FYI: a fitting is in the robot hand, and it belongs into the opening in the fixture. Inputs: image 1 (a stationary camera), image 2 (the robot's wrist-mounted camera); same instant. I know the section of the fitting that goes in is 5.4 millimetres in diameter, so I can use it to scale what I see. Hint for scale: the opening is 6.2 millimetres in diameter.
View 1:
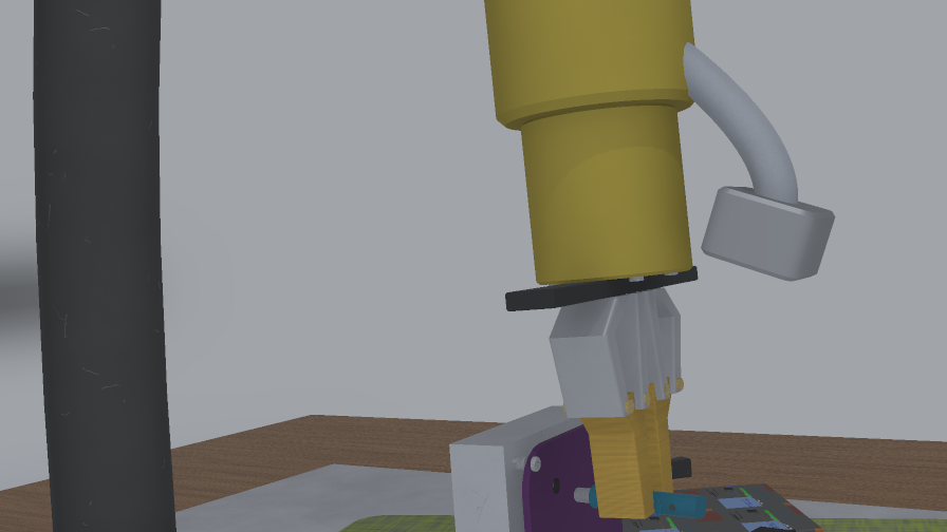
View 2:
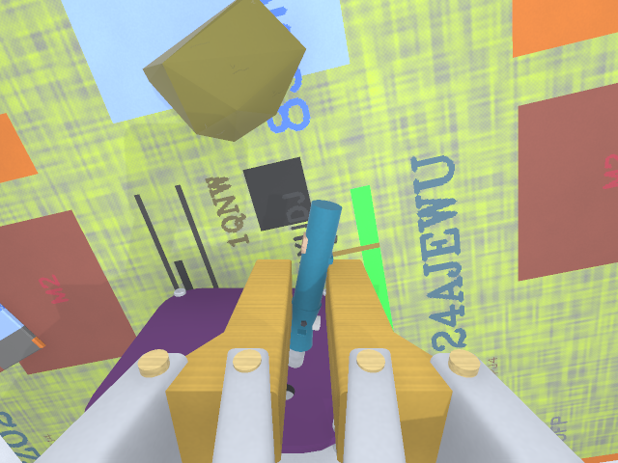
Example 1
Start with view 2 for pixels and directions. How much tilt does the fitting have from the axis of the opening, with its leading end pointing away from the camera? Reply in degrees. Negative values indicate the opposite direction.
+2
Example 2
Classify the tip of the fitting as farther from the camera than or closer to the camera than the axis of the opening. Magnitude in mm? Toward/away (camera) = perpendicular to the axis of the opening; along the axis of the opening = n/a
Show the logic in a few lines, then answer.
View 2: leading end at (294, 361), opening at (284, 391)
View 1: leading end at (577, 494), opening at (556, 485)
Let g be the gap along the axis, d the offset away from view 2's camera, and s the offset to the right in view 2
s ≈ 3.2 mm
In view 2 it looks 8.3 mm out along the axis: 0.68 g + 0.73 d - 0.01 s = 8.3
In view 1 it looks 2.7 mm across the axis (down is positive): 0.95 d + 0.32 s = 2.7
Solving: g = 10.4 mm, d = 1.8 mm
Answer: farther, 1.8 mm
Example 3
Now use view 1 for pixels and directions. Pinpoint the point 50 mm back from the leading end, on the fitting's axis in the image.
(696, 506)
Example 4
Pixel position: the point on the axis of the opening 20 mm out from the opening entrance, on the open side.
(604, 488)
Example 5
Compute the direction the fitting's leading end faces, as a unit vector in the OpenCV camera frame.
[-0.76, 0.06, 0.65]
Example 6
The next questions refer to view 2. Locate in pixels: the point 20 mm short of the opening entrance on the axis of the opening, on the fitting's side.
(283, 340)
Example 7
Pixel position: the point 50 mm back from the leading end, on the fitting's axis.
(325, 211)
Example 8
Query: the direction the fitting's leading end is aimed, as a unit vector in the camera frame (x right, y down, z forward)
[-0.18, 0.91, 0.36]
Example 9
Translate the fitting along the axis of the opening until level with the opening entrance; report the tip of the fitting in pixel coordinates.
(294, 386)
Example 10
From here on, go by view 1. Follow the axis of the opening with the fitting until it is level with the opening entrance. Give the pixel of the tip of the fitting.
(553, 493)
